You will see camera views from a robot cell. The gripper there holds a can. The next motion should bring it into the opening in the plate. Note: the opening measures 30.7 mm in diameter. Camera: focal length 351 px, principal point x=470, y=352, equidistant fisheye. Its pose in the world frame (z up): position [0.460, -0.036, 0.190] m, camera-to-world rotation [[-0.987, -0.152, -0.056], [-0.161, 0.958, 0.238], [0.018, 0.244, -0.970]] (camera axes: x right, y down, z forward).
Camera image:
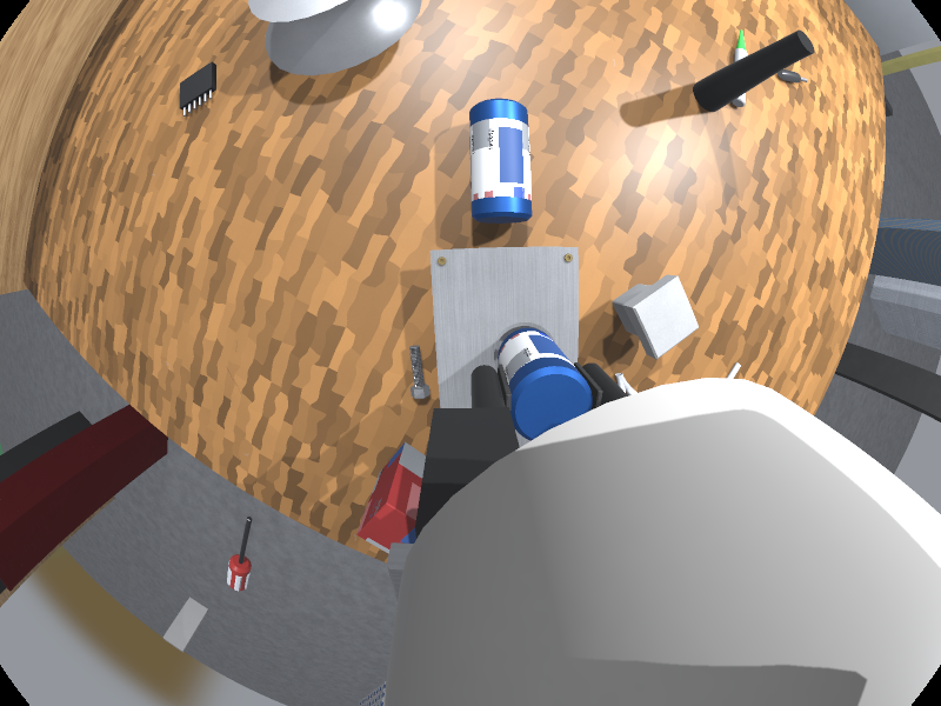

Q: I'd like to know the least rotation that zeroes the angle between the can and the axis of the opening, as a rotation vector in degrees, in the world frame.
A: [3, -1, 0]

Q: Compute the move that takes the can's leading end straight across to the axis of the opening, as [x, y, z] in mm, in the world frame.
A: [0.8, 0.8, 0.0]
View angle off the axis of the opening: 18°
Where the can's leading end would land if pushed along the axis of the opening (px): x=526, y=354
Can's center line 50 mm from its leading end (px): x=546, y=396

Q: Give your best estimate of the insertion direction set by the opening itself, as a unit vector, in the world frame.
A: [0.00, 0.00, -1.00]

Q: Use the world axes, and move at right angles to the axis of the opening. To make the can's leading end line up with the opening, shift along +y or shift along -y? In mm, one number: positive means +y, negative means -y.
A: 0.8
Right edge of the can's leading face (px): x=551, y=356
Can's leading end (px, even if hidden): x=527, y=356
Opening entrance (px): x=524, y=356
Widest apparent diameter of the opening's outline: 60 px
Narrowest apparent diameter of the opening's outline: 57 px
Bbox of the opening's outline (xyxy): [494, 326, 553, 384]

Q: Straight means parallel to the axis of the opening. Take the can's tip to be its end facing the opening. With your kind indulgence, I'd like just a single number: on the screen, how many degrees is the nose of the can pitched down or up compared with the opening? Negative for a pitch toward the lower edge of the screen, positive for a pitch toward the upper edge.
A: +3°

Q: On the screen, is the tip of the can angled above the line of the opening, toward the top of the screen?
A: Yes

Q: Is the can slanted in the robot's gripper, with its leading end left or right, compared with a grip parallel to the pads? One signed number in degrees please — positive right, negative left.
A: 1
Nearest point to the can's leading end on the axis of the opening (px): x=525, y=357

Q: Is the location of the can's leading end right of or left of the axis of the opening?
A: Right

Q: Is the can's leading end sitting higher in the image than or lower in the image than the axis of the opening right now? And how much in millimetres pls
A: Higher, 0.7 mm
